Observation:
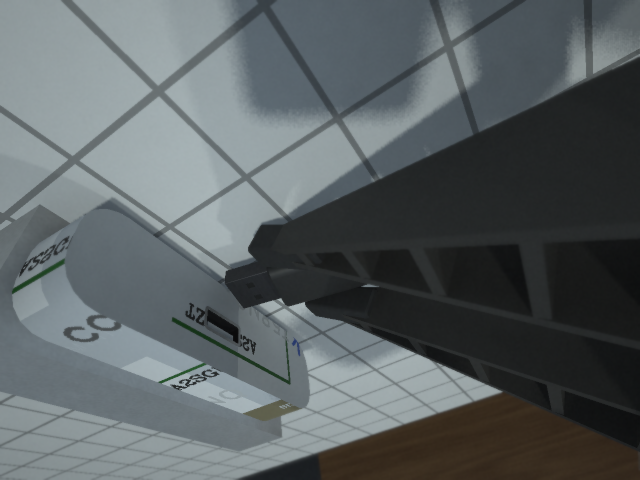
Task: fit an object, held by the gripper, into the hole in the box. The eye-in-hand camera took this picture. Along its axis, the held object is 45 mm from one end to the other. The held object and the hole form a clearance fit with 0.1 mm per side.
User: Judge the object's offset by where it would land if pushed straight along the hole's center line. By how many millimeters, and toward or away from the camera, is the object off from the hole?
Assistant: 6.1 mm away from the camera.

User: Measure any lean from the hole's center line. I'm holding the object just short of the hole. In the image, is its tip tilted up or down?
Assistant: Up

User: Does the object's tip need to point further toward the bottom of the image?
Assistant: Yes

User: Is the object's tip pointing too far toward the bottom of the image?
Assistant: No

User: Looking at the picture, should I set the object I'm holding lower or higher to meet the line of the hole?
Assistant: lower

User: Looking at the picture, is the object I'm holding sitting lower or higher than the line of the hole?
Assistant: higher

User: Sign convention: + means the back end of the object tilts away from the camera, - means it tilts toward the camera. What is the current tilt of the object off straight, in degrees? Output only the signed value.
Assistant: +10.2

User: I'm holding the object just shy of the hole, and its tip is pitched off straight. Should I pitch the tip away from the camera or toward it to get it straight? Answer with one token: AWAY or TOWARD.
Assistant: AWAY

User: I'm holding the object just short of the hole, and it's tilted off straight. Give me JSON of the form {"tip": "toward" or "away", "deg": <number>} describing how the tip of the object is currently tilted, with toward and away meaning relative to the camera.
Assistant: {"tip": "toward", "deg": 10.2}
